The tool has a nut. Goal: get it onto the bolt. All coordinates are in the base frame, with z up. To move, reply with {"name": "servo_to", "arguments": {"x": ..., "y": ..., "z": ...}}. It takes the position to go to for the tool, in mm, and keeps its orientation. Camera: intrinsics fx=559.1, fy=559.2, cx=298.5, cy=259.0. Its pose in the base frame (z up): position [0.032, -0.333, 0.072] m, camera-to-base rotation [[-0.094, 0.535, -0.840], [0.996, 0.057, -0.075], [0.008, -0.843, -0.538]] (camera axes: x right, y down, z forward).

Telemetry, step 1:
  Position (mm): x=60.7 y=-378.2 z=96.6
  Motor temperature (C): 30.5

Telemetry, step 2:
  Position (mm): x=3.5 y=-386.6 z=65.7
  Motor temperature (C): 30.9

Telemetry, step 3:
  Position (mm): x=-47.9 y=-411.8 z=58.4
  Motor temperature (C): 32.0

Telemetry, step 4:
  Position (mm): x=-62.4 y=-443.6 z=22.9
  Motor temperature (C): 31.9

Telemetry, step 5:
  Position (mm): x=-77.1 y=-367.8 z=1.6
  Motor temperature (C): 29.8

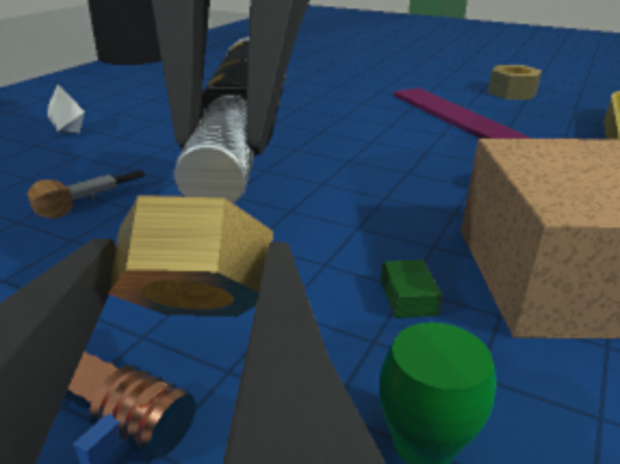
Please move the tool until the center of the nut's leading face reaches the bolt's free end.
{"name": "servo_to", "arguments": {"x": -97.9, "y": -369.0, "z": 4.9}}
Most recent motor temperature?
29.8 C
